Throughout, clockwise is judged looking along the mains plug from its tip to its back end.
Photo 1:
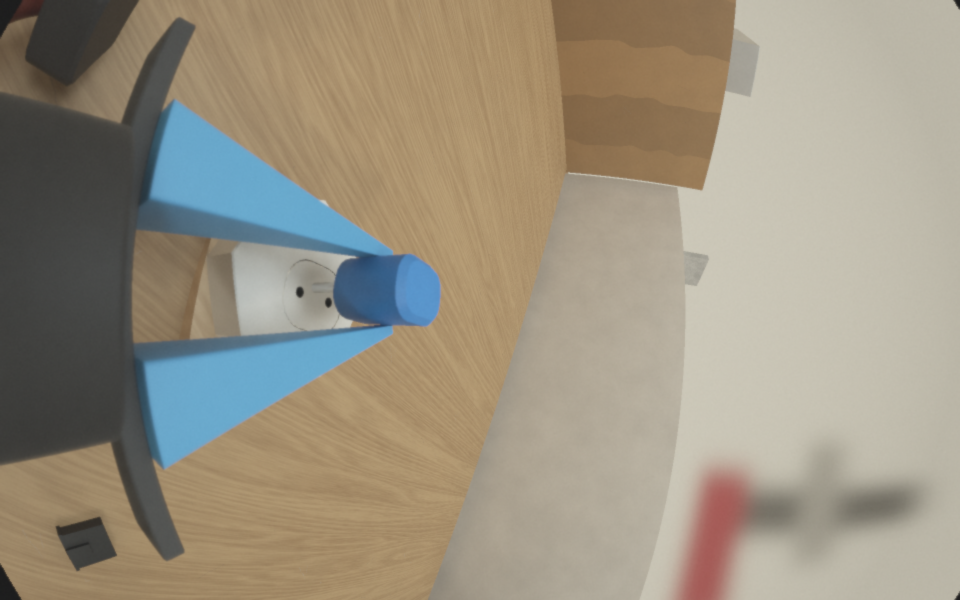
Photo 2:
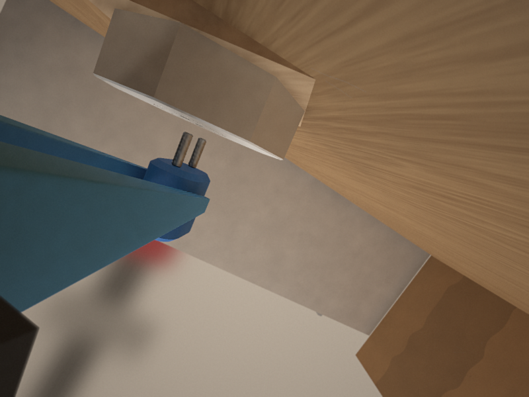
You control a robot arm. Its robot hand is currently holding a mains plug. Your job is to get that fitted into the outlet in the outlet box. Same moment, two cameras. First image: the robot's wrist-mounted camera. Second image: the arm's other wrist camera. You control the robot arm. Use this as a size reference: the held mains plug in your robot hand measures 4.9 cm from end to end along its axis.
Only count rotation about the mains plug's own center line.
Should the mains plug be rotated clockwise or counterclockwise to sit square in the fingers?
Clockwise
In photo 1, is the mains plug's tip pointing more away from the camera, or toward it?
Away
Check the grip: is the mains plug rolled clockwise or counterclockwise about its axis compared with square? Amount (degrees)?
11.9 degrees counterclockwise
